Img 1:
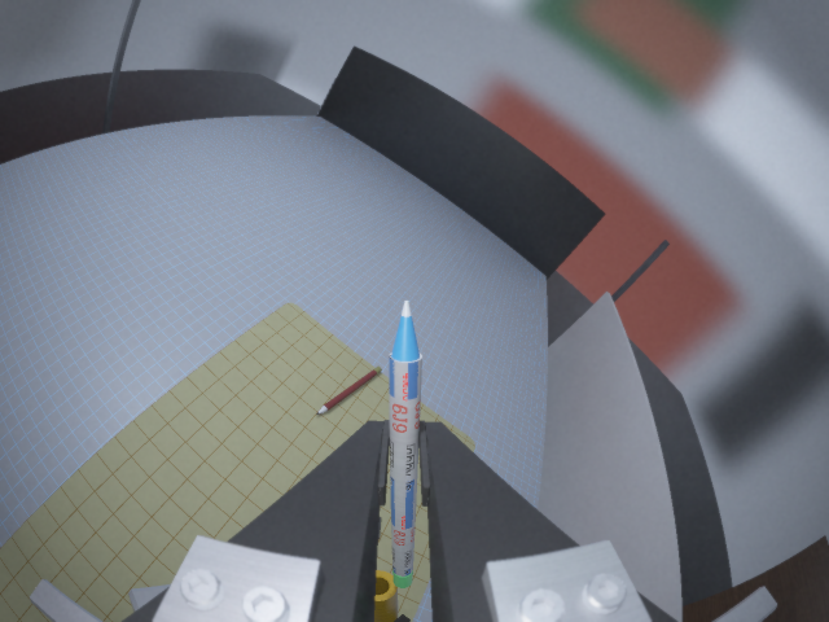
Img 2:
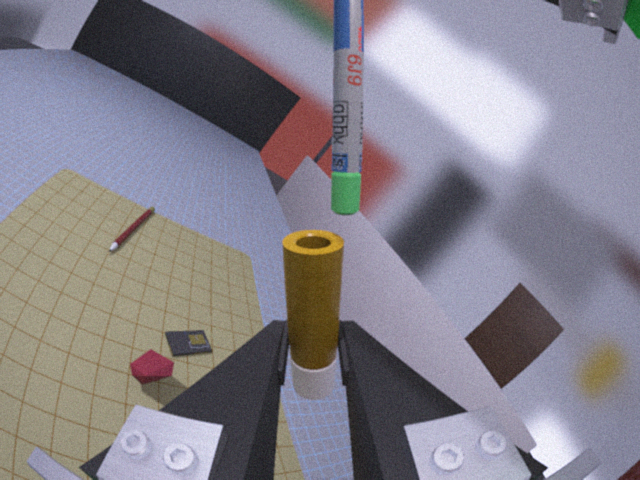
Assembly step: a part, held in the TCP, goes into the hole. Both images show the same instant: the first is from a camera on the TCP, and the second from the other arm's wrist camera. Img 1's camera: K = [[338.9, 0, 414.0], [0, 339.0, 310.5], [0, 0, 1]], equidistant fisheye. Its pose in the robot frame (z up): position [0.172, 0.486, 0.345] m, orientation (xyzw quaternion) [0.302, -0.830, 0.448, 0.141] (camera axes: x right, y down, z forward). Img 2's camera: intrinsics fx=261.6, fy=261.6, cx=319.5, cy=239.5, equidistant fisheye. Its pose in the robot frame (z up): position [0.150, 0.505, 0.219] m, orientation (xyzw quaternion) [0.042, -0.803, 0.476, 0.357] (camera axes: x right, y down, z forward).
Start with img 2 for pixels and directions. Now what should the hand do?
Move the part 8 mm to the left and 6 mm nearer to the camera. Then slide it straight in.
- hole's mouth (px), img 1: [378, 585]
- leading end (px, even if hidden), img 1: [402, 581]
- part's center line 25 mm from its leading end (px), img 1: [403, 551]
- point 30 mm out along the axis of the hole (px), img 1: [374, 550]
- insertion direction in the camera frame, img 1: [-0.02, 0.96, 0.27]
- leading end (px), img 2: [344, 212]
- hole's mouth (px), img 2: [313, 240]
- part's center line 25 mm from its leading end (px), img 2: [347, 122]
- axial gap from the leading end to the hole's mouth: 6 mm
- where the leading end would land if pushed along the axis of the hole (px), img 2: [343, 233]
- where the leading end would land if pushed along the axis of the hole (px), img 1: [402, 587]
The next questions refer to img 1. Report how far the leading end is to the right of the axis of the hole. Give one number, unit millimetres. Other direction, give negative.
10
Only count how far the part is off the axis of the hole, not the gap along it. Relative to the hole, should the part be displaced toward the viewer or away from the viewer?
Away from the viewer
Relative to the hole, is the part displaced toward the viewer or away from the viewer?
Toward the viewer
